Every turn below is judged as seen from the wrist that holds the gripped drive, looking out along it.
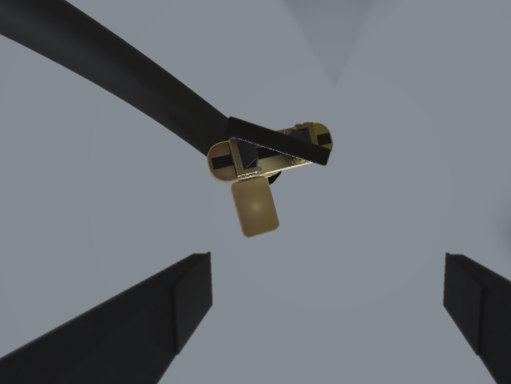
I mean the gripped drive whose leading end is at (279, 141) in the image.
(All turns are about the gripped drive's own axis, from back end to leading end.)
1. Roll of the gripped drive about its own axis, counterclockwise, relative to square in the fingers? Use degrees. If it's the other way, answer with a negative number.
30
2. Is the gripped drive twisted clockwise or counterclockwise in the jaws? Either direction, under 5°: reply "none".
Counterclockwise
